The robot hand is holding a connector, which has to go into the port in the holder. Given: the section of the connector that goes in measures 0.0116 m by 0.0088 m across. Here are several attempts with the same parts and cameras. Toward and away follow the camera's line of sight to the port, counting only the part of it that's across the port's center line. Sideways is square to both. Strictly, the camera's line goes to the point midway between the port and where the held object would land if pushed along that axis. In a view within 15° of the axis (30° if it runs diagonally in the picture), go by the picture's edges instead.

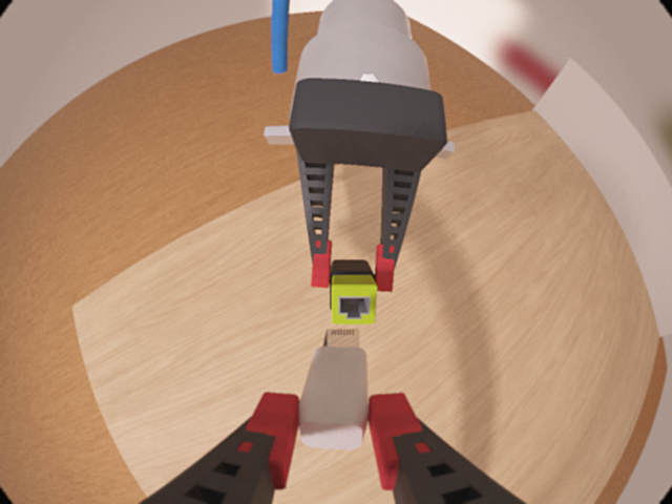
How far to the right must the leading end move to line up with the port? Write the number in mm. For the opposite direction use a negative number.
5
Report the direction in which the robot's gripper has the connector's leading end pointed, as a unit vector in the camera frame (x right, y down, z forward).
[0.09, -0.23, 0.97]

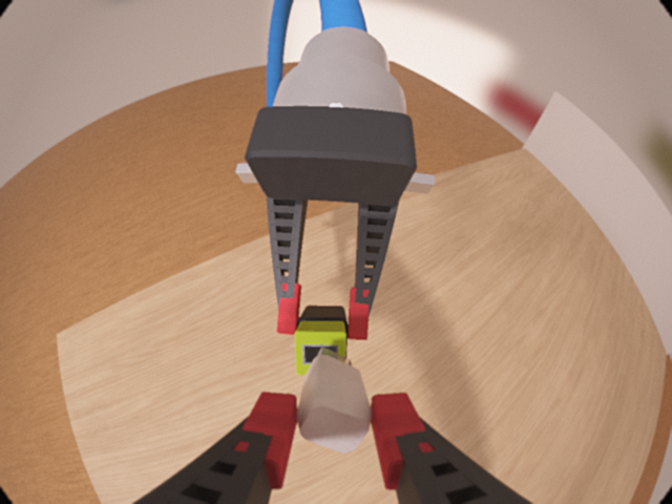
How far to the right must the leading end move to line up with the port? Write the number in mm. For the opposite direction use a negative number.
-5
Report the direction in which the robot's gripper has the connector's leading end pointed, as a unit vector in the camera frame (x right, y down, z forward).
[-0.02, 0.05, 1.00]

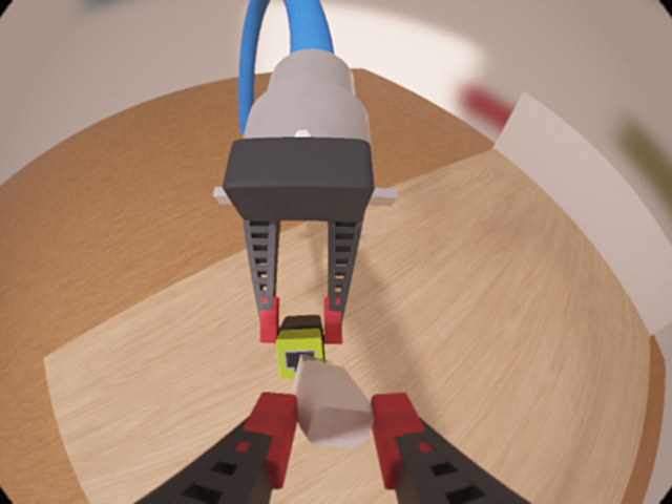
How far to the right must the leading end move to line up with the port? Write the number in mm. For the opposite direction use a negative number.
-6
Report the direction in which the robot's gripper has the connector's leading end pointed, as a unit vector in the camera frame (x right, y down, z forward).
[-0.21, 0.10, 0.97]

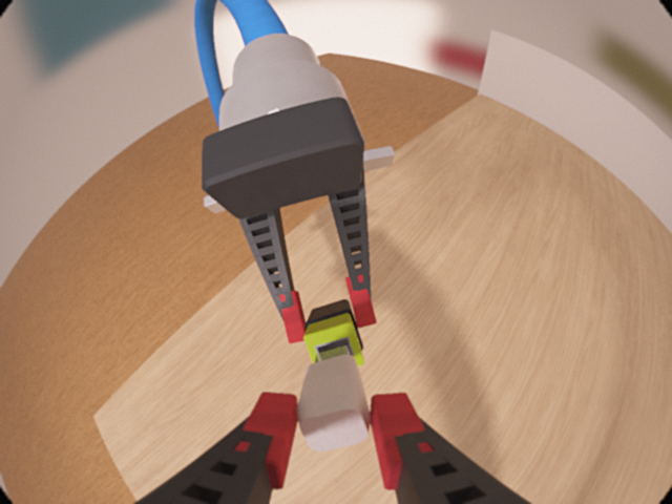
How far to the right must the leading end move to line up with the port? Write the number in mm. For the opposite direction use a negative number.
0
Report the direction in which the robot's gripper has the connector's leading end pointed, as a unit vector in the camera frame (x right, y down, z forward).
[-0.01, 0.01, 1.00]

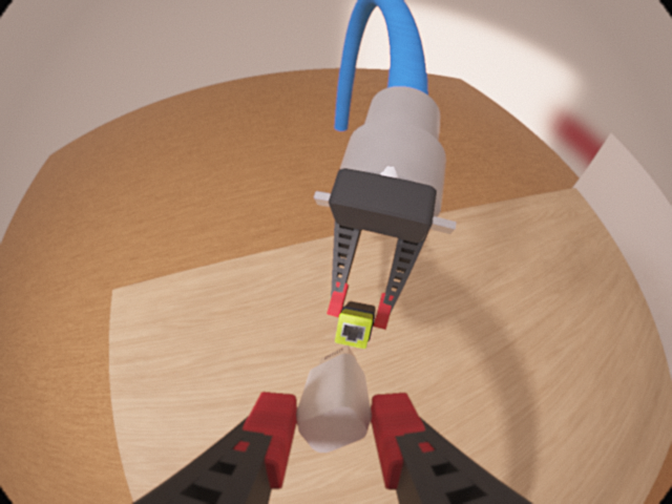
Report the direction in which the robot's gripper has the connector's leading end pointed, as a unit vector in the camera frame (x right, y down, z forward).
[0.04, 0.03, 1.00]

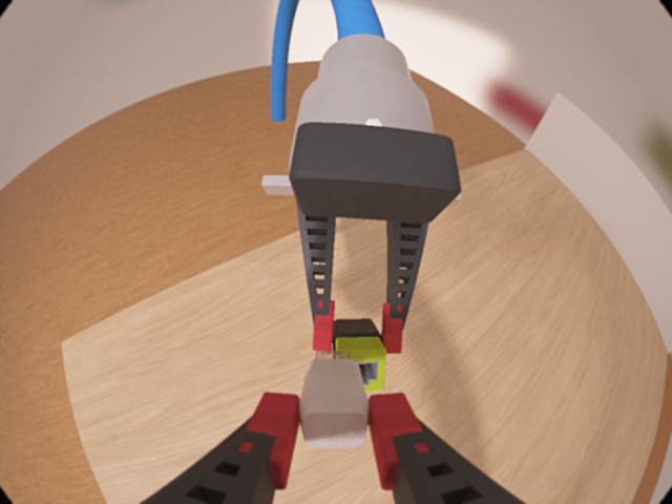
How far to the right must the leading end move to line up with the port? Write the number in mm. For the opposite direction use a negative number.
10
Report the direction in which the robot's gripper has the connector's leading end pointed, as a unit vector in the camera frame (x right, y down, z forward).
[-0.02, 0.03, 1.00]

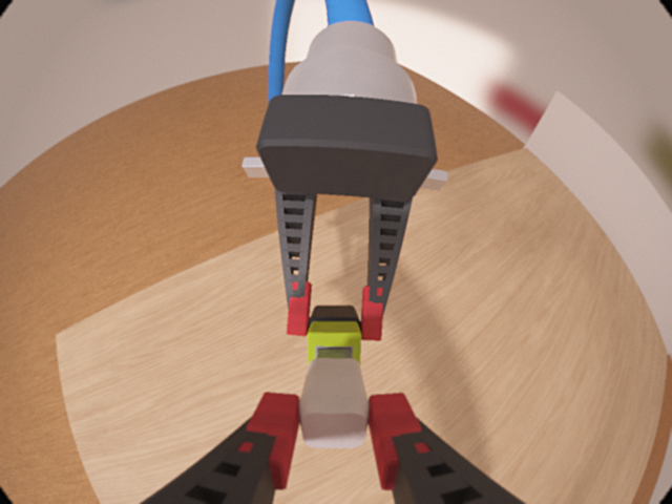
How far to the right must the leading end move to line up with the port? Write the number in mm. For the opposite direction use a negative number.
0
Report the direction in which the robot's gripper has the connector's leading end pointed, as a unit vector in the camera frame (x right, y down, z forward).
[0.00, 0.01, 1.00]
